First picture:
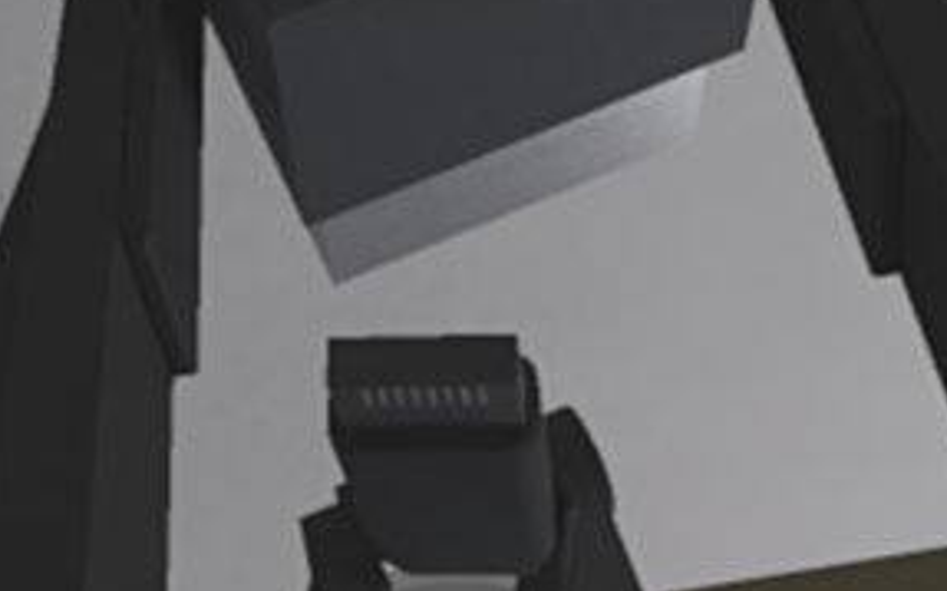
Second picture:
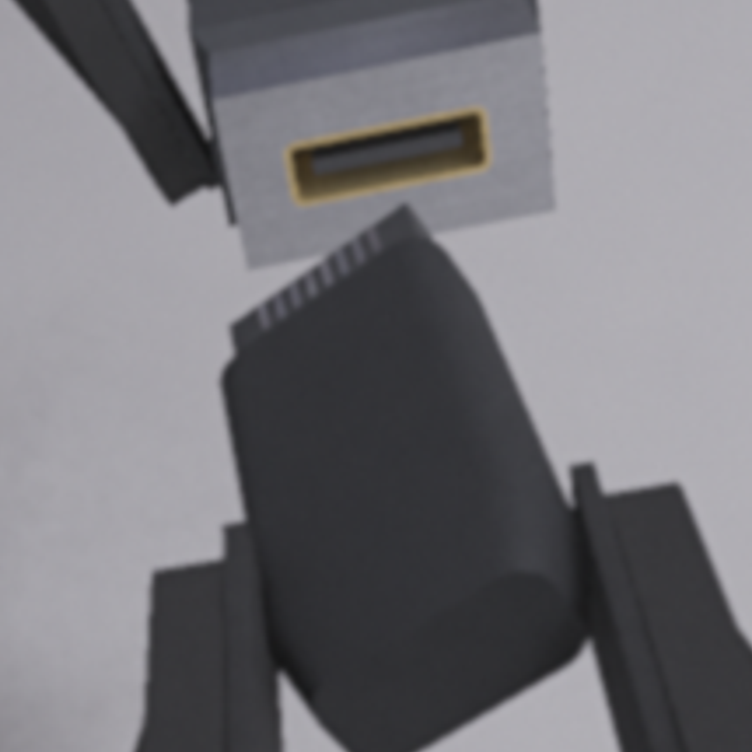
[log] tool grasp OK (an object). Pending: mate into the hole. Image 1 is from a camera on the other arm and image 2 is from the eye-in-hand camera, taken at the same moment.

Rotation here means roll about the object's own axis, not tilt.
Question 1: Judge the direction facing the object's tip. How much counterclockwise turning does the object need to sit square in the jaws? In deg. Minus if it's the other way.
25
